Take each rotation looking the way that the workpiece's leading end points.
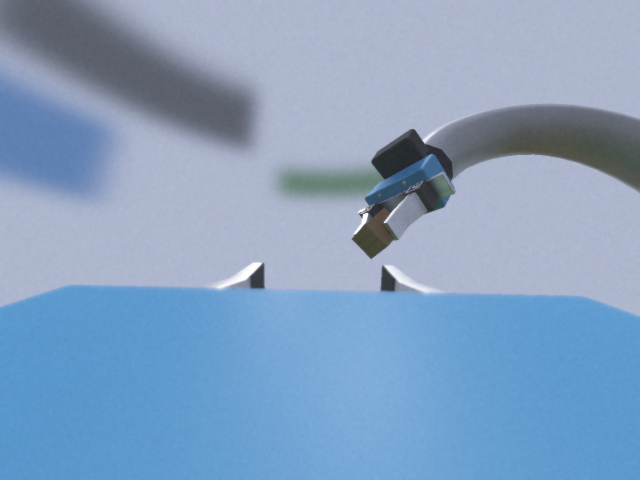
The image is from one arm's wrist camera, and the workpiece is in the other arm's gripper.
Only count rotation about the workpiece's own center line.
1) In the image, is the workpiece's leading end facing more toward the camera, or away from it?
toward
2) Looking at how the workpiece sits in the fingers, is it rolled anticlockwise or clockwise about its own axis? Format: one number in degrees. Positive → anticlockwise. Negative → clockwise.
-18
